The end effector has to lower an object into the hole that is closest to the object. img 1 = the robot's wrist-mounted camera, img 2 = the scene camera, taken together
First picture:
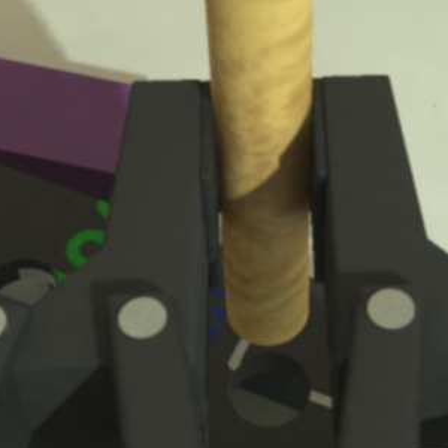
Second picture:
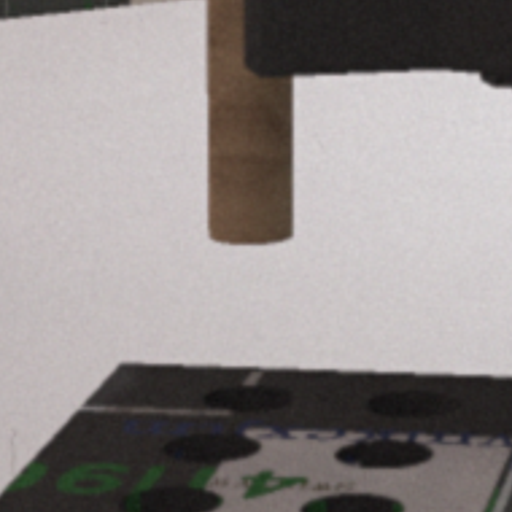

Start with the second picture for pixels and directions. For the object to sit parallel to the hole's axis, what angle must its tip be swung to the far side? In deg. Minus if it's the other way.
0

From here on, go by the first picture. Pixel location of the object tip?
[267, 310]

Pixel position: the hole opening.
[269, 388]

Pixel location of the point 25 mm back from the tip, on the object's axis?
[264, 200]

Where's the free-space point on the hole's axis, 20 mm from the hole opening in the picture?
[268, 317]

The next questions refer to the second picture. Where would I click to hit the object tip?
[251, 235]

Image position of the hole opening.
[249, 398]

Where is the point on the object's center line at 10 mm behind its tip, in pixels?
[250, 162]

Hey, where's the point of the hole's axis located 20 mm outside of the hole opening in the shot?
[247, 254]

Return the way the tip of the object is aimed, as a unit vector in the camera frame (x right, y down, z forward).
[-0.01, 0.99, 0.16]

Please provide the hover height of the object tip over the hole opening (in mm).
23

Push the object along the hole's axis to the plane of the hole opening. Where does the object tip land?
[252, 398]

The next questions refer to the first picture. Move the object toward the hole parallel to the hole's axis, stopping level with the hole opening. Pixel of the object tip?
[269, 391]
